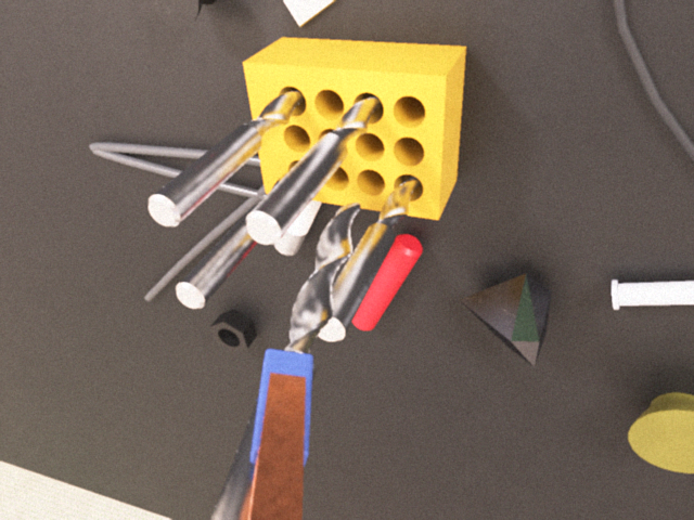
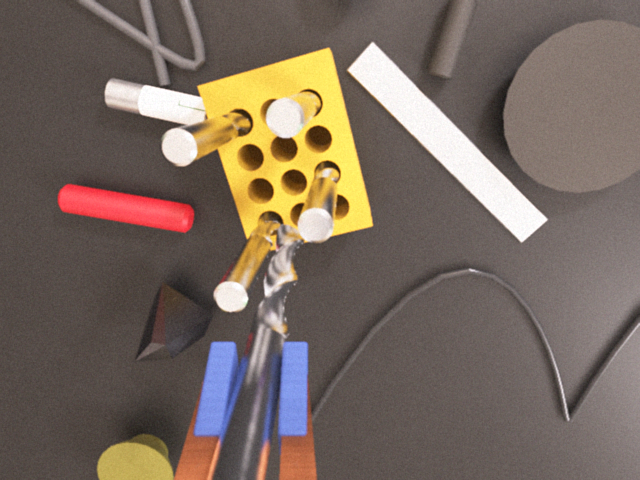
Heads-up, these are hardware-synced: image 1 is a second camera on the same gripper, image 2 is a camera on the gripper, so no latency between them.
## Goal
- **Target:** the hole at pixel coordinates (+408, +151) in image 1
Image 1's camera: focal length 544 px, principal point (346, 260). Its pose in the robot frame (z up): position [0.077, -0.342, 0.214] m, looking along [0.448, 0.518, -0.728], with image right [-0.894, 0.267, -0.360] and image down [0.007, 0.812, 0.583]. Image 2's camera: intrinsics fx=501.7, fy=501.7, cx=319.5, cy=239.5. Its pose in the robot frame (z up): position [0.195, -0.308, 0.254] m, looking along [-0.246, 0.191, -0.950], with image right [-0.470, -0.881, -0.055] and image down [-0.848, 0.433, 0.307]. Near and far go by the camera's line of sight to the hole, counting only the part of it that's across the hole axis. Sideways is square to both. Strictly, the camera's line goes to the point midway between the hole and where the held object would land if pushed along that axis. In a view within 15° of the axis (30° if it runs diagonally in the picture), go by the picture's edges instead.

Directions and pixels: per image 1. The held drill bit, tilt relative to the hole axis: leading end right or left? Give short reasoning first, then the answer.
Leading end at (347, 211)
50 mm back along its center line: (309, 323)
If it were straight, that would be at (277, 312)
The difference has a component of 32.1 px right
At about 3.9 px/mm, that's 32.1 / 3.9 = 8.2 mm
Its tail end leans asin(8.2 / 50) = 9° that way, so its leading end points left
Answer: Left
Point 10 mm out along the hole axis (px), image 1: (401, 163)
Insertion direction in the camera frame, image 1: [0.36, -0.58, 0.73]
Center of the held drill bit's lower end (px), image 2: (291, 233)
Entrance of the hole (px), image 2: (303, 215)
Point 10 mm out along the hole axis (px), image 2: (301, 221)
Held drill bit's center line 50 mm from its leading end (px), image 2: (274, 312)
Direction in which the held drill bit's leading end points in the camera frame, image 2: [0.05, -0.47, 0.88]
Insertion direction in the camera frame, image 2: [0.06, -0.31, 0.95]
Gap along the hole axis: 49.6 mm
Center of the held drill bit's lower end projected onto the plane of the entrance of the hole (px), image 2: (303, 201)
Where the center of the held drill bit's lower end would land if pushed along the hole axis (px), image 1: (393, 145)
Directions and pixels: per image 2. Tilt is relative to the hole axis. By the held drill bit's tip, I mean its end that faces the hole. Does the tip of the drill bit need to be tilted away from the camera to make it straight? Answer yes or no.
yes
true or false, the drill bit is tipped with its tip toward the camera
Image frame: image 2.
true
